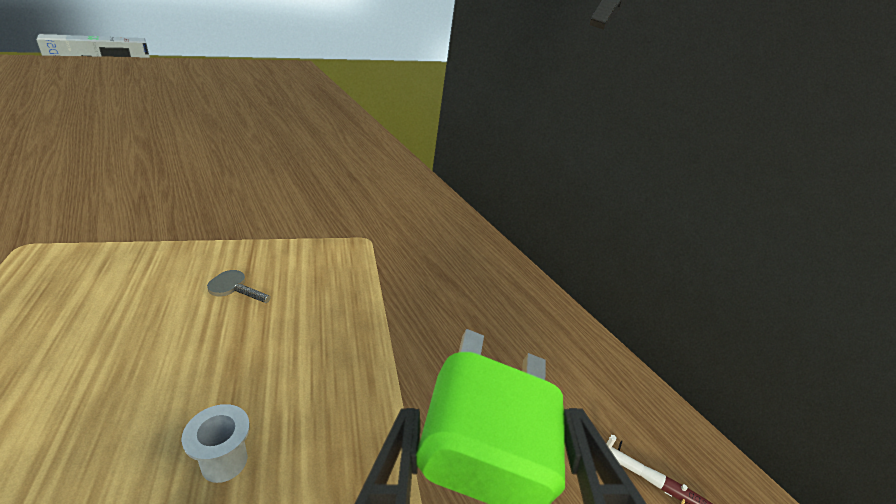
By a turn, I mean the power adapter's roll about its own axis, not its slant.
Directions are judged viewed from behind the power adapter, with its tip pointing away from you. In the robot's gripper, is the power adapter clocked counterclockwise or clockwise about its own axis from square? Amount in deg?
Clockwise, 19 deg
